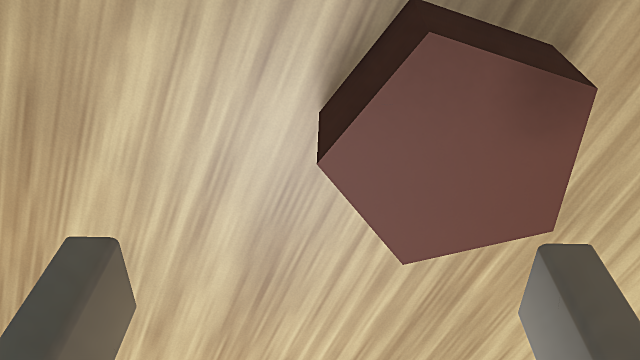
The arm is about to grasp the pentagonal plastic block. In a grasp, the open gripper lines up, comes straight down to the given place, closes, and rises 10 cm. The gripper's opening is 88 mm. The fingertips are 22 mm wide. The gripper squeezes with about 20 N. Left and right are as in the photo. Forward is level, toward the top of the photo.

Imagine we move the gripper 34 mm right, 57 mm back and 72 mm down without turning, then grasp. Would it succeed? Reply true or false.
false

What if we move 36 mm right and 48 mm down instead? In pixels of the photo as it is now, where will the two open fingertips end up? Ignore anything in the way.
(301, 162) and (597, 165)

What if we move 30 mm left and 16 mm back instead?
(18, 319) and (383, 325)

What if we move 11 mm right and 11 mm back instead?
(185, 308) and (562, 314)
